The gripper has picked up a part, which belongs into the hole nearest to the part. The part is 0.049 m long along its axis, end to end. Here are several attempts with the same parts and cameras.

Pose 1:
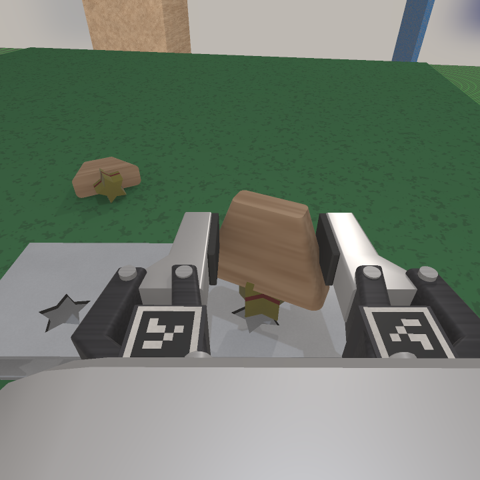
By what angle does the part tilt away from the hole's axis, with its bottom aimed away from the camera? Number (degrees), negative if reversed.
0
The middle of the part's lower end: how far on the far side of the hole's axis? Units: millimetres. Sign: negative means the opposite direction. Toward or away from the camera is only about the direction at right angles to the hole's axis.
-2.2
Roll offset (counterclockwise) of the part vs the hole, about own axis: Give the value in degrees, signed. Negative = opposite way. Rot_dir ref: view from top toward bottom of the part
-26
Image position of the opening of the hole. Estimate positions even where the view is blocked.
(257, 312)

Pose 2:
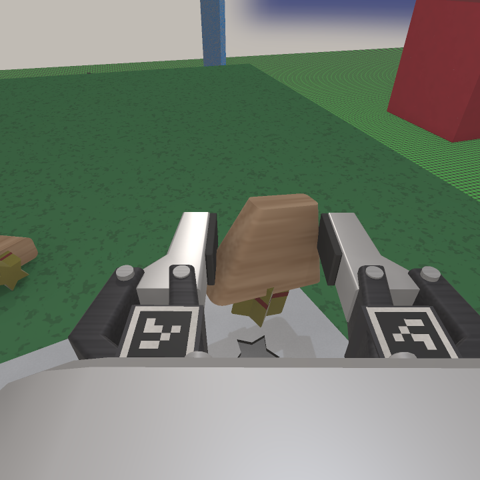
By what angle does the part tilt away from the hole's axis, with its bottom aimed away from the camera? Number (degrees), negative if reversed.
-7
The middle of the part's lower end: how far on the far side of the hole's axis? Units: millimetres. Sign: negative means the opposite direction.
1.9
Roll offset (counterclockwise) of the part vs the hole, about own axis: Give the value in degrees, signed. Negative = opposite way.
0
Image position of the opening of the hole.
(254, 354)

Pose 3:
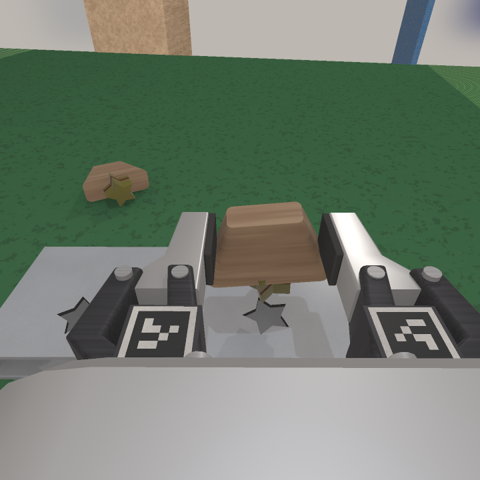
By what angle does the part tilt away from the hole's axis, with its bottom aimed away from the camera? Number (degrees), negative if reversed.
19
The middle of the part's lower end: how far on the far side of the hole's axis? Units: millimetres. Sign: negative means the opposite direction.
5.8
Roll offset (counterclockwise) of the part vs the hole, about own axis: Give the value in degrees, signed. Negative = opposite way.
1
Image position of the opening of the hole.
(267, 314)

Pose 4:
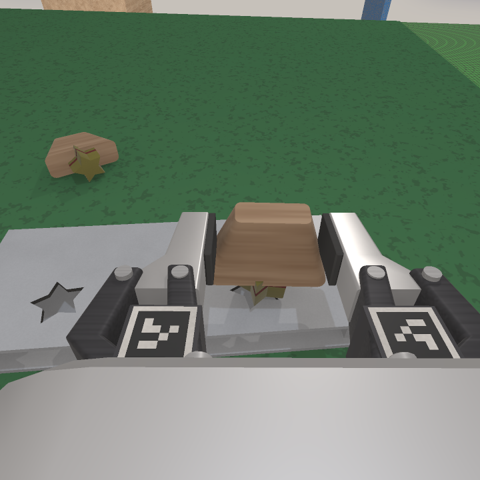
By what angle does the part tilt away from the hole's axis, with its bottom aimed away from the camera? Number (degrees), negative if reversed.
11
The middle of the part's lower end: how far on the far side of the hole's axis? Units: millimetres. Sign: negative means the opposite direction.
0.6
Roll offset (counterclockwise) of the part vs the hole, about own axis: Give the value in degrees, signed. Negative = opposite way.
-5
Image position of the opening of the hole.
(255, 288)

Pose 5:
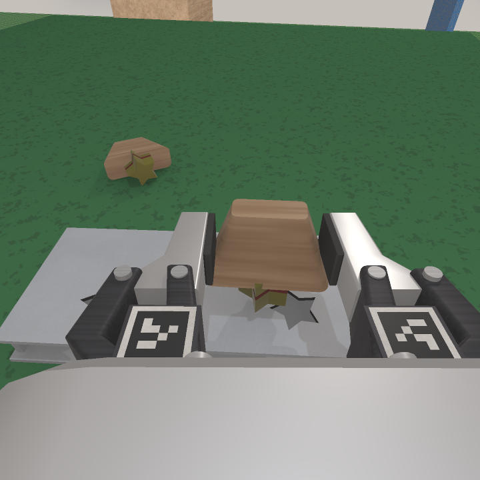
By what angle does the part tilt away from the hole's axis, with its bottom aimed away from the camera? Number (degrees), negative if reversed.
5
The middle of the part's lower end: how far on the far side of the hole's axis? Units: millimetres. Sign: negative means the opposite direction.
1.3
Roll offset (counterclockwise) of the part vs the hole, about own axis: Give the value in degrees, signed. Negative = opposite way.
-1
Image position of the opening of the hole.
(295, 308)

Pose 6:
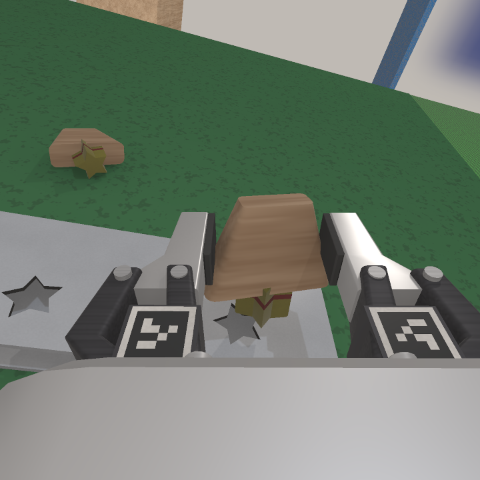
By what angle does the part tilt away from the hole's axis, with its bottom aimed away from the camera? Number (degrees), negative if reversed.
-5
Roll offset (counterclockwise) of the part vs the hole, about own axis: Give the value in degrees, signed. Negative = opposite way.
14
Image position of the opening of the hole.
(239, 323)

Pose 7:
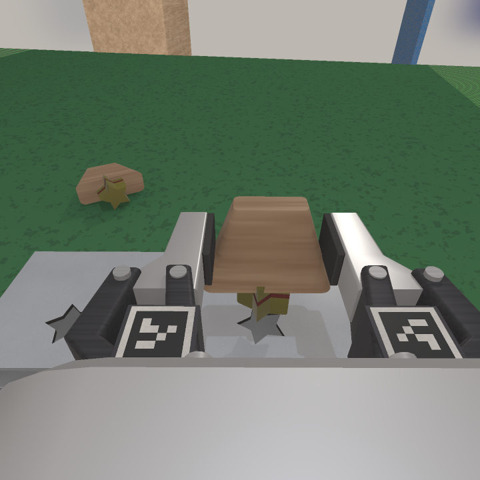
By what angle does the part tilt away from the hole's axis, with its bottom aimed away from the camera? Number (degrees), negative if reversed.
0
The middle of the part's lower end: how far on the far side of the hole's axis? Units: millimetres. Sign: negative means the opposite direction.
0.0
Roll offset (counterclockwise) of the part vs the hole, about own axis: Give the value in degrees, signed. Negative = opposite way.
0
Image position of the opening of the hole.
(262, 323)

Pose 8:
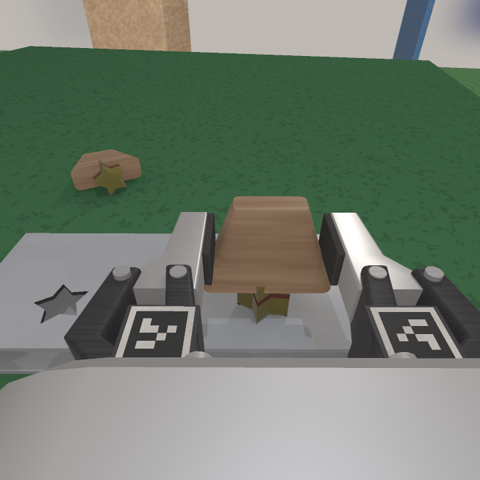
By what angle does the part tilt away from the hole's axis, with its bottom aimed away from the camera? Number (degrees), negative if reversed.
0
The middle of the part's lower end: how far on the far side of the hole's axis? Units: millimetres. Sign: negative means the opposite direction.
-0.1
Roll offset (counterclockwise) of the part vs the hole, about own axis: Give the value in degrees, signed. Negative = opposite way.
0
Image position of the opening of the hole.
(263, 303)
